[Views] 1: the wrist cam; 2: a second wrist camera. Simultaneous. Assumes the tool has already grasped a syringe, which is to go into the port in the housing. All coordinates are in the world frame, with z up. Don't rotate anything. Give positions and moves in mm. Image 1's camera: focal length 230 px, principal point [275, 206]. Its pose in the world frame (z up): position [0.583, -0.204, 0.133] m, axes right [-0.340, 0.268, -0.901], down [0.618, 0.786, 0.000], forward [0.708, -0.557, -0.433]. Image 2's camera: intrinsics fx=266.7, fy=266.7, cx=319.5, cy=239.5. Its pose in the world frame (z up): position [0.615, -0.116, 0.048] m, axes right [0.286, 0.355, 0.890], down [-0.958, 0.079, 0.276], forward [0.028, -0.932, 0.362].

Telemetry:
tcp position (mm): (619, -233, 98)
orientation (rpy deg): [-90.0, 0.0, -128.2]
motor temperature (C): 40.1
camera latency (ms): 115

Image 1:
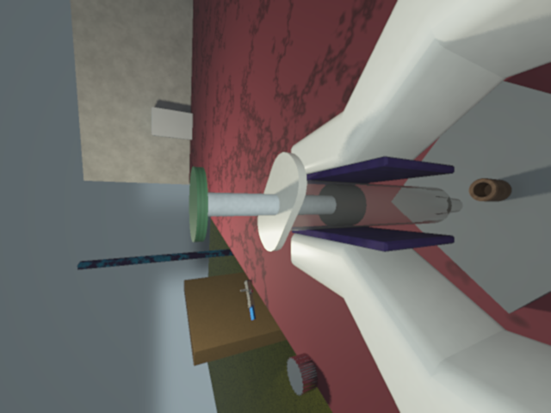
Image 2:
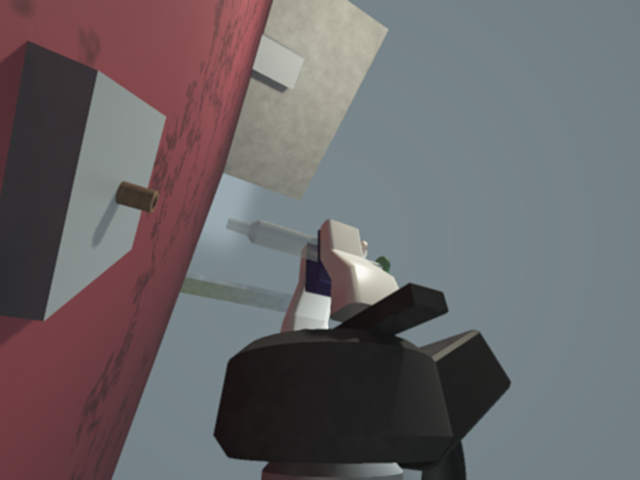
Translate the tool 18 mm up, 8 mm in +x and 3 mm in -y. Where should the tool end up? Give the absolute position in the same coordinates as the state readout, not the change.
(627, -236, 116)
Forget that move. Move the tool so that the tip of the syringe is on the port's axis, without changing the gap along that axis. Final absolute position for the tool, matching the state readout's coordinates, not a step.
(619, -240, 98)
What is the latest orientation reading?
[-90.0, 0.0, -128.2]
